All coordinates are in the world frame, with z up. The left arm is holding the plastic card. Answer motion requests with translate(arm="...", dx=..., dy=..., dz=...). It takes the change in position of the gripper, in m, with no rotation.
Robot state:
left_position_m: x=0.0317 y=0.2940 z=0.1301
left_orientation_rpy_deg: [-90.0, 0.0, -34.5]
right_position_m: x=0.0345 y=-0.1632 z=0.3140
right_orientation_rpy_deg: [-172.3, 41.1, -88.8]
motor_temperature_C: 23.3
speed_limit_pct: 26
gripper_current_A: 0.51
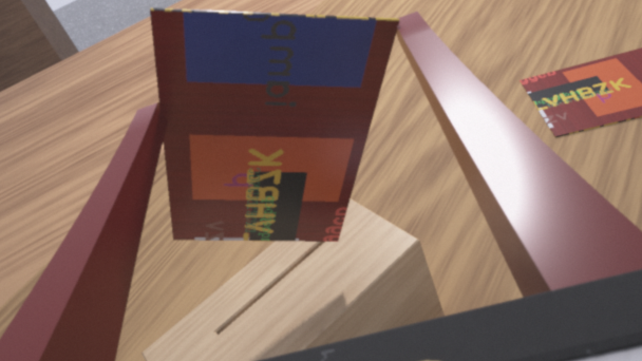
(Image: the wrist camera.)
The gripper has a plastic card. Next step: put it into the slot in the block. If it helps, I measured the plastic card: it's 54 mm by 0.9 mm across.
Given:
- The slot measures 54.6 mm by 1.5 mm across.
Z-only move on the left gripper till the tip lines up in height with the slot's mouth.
translate(arm="left", dx=0.0000, dy=0.0000, dz=-0.0219)
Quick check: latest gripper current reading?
0.51 A
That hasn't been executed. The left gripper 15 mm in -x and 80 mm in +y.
translate(arm="left", dx=-0.0150, dy=0.0800, dz=0.0000)
